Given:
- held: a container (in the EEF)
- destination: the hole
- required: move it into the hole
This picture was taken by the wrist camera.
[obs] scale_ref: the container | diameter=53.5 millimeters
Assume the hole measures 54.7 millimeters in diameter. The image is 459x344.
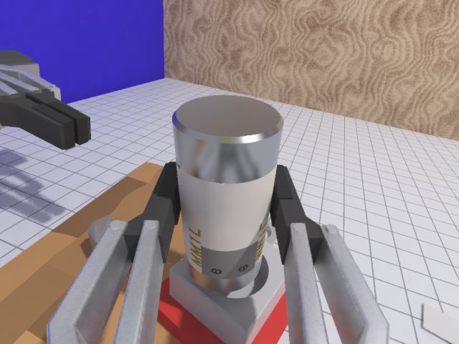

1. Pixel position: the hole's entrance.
(233, 265)
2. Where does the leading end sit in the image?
(224, 258)
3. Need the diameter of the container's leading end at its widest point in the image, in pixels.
68
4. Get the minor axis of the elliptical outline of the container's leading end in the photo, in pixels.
58
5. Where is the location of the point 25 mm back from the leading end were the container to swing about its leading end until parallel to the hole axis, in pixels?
(227, 233)
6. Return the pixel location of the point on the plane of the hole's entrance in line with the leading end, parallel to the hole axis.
(222, 269)
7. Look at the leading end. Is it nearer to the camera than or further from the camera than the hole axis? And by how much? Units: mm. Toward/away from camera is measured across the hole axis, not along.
6.1 mm nearer
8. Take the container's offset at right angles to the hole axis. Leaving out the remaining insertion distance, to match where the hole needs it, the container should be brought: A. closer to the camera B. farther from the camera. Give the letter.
B
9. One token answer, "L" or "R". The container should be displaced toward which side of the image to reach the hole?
R
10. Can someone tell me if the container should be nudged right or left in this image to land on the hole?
It should be nudged right.
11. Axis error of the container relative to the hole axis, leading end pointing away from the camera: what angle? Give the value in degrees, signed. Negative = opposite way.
5
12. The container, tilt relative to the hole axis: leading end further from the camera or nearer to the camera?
Further
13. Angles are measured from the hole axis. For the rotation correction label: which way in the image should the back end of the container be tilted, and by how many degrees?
Right, 4°
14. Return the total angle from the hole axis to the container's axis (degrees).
6
